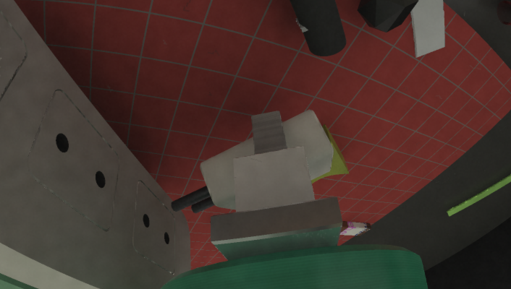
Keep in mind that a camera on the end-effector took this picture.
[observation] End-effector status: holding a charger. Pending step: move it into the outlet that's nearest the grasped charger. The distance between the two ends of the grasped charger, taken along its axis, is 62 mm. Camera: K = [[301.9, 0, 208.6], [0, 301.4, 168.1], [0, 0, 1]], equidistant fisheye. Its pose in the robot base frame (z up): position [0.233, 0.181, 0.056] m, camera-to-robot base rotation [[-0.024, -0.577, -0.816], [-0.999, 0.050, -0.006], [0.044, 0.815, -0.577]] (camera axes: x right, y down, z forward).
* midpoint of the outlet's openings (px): (157, 230)
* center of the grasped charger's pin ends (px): (183, 208)
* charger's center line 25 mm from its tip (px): (237, 183)
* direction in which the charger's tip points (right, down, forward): [-0.87, 0.42, 0.26]
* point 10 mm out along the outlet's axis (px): (179, 226)
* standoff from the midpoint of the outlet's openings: 11.3 mm
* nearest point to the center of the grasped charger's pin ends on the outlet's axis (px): (182, 226)
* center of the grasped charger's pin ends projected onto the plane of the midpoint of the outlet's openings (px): (159, 212)
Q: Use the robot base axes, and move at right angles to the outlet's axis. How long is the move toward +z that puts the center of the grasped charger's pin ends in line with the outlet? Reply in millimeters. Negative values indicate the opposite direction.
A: 8.8
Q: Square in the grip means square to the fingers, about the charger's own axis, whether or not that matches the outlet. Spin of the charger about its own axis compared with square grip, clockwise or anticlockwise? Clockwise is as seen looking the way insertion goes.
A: anticlockwise
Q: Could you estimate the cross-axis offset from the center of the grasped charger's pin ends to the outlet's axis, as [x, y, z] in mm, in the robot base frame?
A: [1.6, 0.5, 8.8]
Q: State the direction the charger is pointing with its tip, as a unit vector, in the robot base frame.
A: [-0.43, 0.89, 0.16]
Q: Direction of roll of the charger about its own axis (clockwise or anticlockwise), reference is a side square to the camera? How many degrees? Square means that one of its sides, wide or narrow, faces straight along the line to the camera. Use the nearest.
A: 13° clockwise
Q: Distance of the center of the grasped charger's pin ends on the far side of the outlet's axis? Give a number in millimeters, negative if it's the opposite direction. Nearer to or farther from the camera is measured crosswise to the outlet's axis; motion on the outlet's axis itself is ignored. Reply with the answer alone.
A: 5.6
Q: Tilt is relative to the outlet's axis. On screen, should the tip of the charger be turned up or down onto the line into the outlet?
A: up
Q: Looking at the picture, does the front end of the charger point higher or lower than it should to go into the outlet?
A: lower
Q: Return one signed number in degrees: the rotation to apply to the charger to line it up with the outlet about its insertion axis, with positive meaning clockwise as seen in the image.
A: 22
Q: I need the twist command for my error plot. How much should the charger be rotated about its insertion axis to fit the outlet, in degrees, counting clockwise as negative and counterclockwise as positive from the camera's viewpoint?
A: -22°
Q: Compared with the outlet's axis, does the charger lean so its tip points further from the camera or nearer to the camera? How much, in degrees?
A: 4° further
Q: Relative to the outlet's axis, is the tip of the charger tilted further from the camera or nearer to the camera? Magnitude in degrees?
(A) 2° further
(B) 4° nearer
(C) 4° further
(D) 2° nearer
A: C
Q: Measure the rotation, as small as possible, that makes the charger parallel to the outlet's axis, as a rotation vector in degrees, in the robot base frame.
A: [-9, -3, -10]
